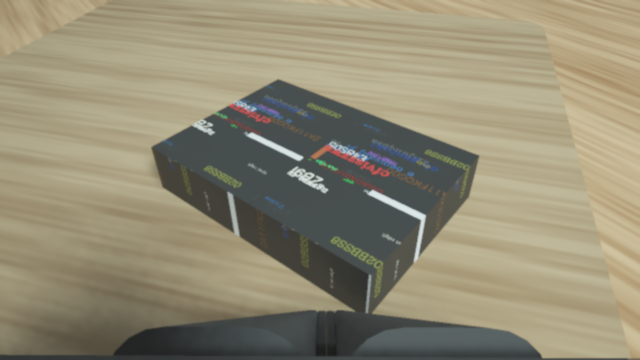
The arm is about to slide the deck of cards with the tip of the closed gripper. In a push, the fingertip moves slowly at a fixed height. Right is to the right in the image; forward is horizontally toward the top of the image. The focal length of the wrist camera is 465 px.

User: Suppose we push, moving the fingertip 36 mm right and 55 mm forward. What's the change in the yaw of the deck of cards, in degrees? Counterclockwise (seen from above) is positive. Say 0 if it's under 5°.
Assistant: 40

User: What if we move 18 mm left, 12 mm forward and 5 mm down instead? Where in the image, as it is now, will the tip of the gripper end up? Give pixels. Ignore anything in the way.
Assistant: (262, 312)

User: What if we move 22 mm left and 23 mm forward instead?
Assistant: (251, 271)

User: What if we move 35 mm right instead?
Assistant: (461, 339)

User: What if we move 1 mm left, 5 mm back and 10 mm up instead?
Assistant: (322, 334)

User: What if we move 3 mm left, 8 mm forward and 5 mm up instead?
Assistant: (314, 303)
